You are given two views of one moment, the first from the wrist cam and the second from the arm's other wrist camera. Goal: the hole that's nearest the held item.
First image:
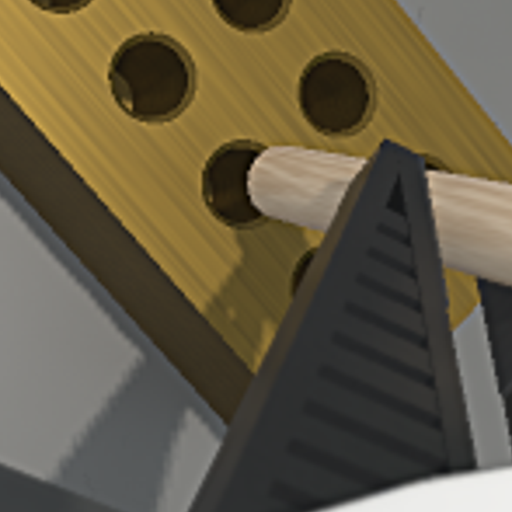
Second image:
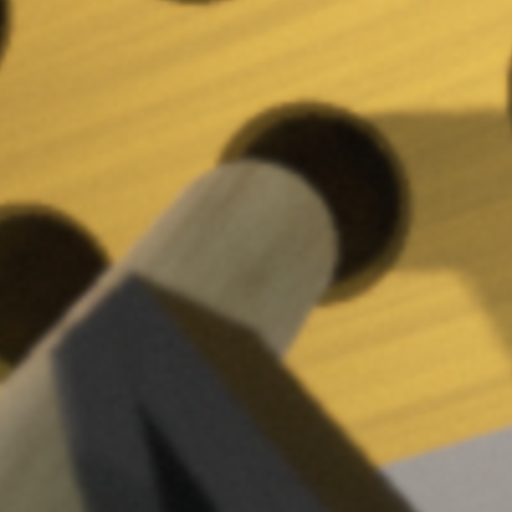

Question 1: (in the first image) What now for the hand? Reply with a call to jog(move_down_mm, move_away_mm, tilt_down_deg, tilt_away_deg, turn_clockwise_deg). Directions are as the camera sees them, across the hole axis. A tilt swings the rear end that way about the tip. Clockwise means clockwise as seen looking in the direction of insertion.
jog(-0.4, -0.6, -9, -1, 0)
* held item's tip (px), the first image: [281, 182]
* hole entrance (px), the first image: [244, 184]
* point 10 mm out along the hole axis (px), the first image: [272, 180]
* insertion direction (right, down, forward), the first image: [-0.35, 0.07, 0.93]
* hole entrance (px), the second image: [309, 204]
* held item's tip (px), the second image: [248, 247]
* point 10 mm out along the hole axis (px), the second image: [247, 250]
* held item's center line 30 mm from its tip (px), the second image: [101, 444]
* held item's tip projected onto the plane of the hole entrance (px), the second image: [318, 195]
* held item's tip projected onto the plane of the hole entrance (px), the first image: [248, 186]
